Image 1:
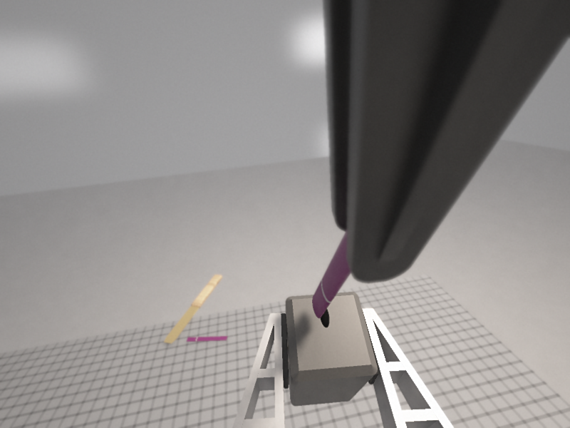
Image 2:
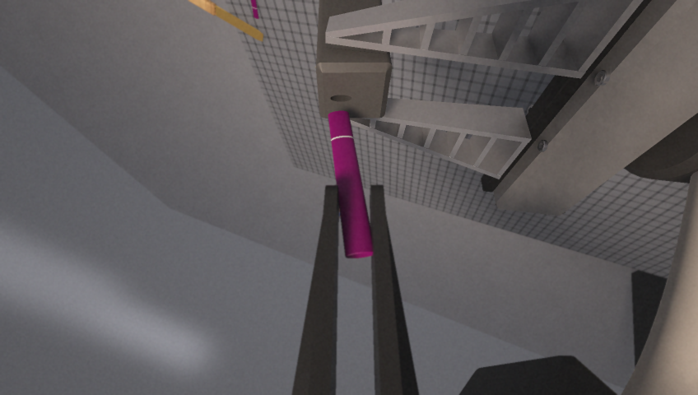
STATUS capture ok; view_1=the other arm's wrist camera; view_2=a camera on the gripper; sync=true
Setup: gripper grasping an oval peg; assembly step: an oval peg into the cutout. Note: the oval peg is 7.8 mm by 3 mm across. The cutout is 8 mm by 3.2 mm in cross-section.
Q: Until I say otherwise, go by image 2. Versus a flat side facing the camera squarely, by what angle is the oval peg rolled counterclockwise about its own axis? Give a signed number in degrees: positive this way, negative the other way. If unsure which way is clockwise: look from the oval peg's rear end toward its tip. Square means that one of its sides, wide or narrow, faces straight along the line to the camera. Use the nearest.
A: -4
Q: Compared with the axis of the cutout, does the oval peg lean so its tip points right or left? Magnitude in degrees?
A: left, 5°
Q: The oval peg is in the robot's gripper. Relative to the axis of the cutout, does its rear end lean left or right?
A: right
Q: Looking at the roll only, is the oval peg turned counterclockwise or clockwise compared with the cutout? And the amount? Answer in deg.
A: counterclockwise, 2°
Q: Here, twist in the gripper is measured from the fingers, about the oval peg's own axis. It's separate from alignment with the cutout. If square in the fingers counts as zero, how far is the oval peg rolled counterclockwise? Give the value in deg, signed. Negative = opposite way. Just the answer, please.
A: 1
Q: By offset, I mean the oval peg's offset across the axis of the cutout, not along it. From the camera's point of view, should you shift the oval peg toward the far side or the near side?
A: The near side
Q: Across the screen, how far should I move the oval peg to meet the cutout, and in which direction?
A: 1 mm to the right
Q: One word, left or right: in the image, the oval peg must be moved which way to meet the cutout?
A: right
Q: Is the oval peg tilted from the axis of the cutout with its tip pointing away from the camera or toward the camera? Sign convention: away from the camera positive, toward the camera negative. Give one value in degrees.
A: 6
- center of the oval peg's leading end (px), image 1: [317, 306]
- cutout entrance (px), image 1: [324, 315]
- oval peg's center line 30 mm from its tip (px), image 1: [342, 262]
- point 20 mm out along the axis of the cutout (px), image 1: [331, 286]
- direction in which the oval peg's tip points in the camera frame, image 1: [-0.11, 0.60, 0.79]
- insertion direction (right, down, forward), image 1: [0.01, 0.67, 0.75]
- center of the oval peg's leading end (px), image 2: [338, 113]
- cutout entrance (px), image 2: [341, 98]
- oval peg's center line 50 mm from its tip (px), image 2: [356, 228]
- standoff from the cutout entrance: 5 mm
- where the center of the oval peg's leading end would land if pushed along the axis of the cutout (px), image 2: [338, 103]
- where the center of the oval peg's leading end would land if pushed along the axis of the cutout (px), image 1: [315, 312]
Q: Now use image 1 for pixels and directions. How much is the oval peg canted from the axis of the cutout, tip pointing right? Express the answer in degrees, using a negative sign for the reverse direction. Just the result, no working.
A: -8
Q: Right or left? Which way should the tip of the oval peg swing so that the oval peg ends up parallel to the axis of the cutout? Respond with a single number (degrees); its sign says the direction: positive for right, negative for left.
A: 8
